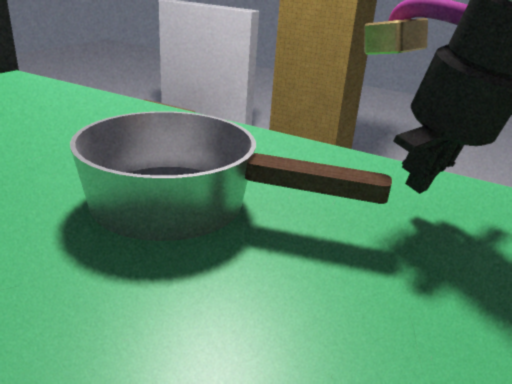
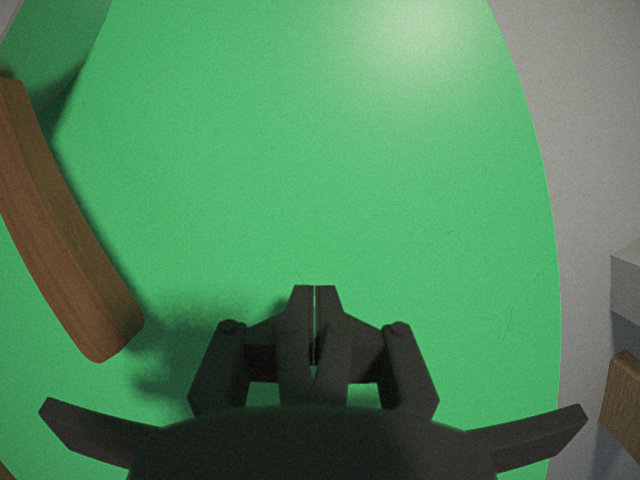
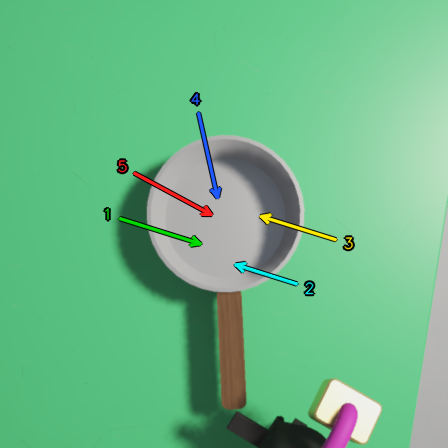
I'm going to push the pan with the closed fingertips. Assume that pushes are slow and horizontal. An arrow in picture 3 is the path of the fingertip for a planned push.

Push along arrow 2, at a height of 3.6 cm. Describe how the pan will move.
It slides, and turns clockwise by about 20° (seen from above).
